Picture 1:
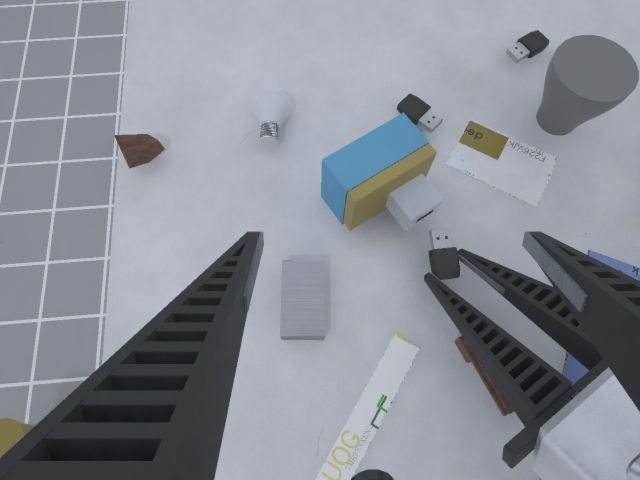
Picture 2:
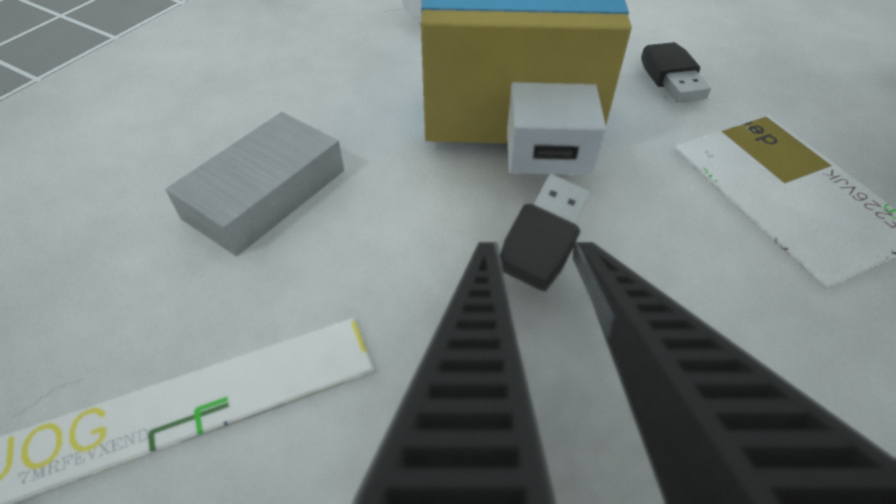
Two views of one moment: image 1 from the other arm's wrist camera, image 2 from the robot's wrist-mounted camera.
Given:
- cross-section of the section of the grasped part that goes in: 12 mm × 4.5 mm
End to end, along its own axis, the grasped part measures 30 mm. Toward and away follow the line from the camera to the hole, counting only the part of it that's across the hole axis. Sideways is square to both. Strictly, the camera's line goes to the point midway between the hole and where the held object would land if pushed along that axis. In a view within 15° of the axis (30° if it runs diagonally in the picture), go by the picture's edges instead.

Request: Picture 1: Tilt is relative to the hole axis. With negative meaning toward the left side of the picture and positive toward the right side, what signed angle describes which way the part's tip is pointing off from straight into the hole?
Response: +29°
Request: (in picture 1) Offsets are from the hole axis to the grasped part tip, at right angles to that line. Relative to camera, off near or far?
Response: Far
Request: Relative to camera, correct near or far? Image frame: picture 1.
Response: Near
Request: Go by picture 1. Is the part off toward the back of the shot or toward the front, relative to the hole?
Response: Toward the back
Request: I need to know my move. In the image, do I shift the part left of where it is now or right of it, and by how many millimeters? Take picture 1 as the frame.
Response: Left of it, 2 mm
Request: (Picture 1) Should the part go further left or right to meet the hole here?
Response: left
